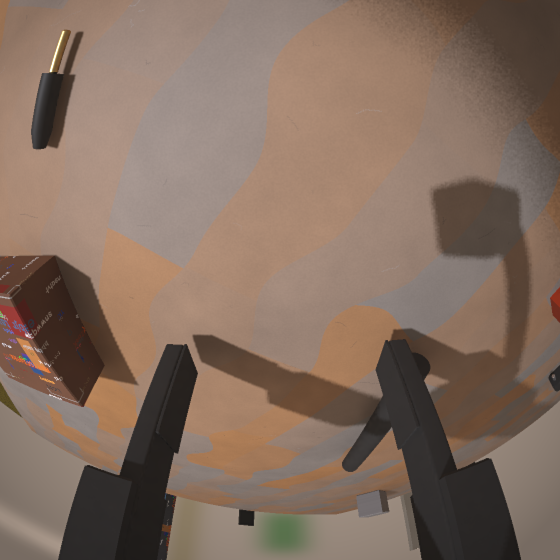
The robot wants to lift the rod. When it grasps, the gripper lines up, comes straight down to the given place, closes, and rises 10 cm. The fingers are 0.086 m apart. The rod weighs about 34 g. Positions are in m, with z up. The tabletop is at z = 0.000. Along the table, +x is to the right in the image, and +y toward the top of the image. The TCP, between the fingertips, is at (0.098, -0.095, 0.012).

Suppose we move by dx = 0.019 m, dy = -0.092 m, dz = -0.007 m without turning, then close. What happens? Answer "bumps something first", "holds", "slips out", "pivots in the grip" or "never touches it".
bumps something first

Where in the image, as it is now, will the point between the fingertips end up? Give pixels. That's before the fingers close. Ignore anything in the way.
(310, 432)
